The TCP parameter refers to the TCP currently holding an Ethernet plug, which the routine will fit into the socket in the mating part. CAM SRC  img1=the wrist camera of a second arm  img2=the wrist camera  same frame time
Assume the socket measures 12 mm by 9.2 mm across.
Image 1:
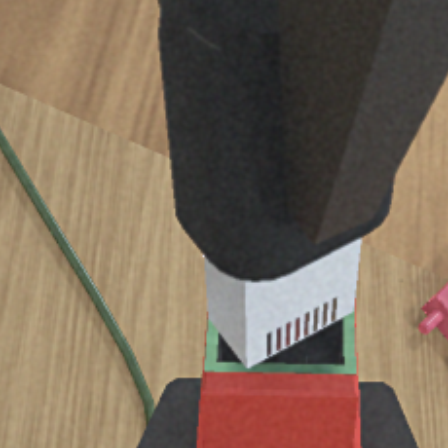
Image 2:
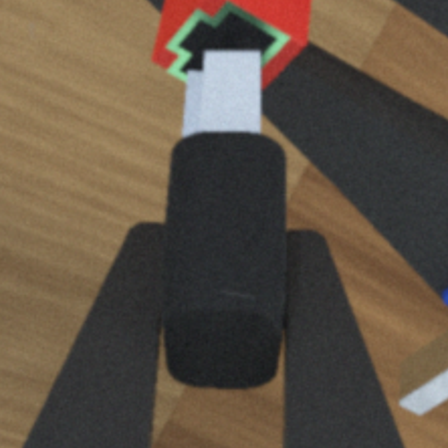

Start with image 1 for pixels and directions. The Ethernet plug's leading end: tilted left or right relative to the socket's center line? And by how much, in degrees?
0°
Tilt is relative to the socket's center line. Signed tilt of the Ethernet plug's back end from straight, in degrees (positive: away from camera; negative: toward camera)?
-5°
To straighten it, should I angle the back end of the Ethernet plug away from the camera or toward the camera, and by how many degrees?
Away from the camera, 5 degrees
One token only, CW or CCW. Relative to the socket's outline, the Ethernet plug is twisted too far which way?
CCW
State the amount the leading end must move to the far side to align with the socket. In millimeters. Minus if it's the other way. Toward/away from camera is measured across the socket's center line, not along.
1.6
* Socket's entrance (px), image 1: [281, 335]
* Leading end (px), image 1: [281, 316]
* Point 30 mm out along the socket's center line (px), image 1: [286, 77]
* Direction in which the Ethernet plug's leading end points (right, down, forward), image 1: [-0.01, 0.55, 0.84]
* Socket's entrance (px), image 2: [227, 54]
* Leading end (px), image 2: [233, 84]
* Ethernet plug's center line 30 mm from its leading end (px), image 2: [224, 283]
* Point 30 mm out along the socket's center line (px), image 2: [197, 235]
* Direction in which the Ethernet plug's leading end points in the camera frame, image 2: [0.04, -0.77, 0.63]
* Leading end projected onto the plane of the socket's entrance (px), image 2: [237, 60]
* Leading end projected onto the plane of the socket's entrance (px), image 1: [280, 347]
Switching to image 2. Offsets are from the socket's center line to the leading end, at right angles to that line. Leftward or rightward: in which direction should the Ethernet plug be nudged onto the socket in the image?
Leftward
